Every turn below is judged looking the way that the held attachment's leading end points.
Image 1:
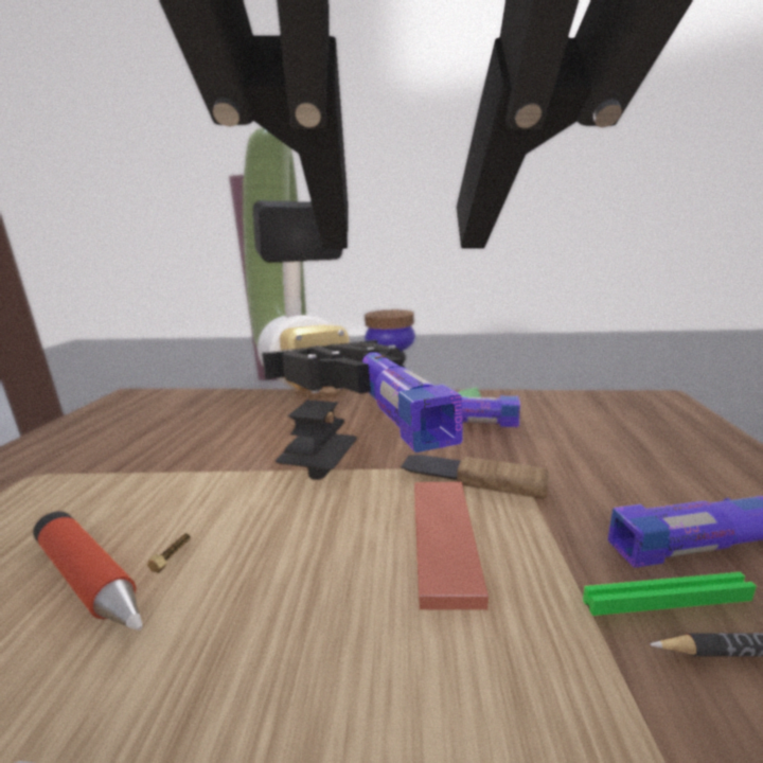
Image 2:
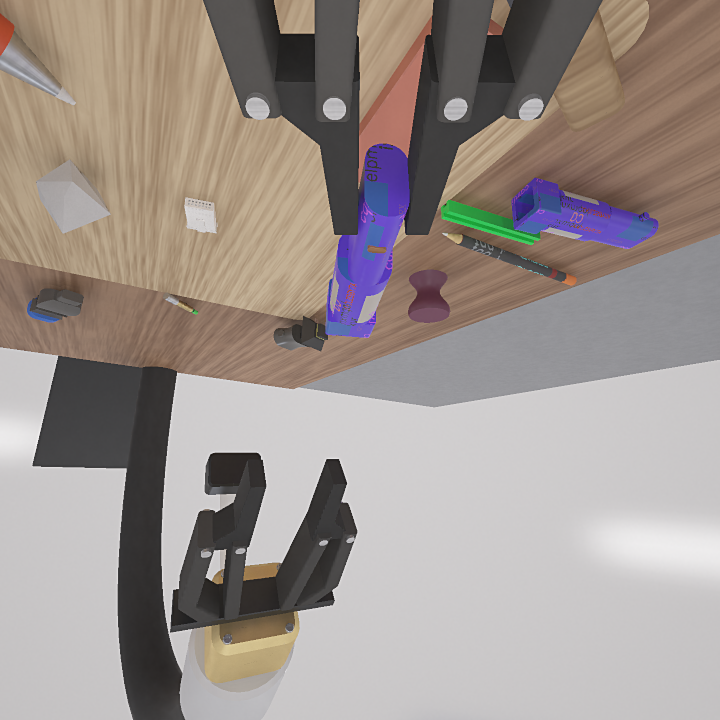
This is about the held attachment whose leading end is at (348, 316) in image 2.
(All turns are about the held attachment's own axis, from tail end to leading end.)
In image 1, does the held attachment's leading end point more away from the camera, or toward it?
Toward
